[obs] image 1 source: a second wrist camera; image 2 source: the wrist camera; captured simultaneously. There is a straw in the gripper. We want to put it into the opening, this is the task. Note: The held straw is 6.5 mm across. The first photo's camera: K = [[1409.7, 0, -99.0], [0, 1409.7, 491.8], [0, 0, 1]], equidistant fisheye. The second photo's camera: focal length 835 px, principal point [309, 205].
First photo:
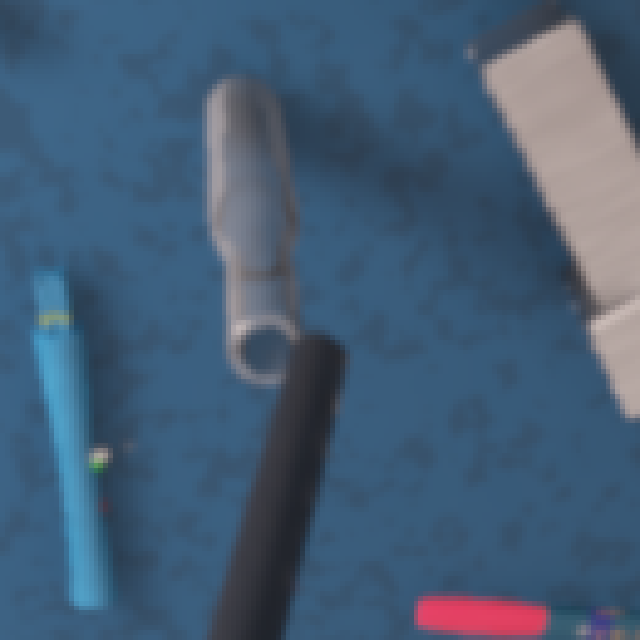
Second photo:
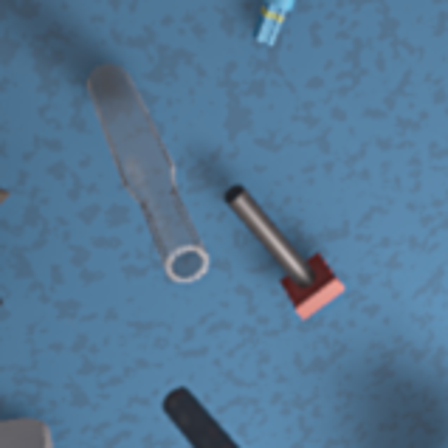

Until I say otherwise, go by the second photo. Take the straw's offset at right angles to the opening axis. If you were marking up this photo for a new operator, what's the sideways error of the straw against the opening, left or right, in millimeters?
Left, 12 mm
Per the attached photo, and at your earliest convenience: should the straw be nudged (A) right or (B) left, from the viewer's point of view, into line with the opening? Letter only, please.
A
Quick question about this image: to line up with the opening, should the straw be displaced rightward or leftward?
It should be displaced rightward.
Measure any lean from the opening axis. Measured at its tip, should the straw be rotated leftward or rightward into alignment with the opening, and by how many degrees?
Rightward, 15.2°
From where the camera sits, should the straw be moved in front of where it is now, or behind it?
in front
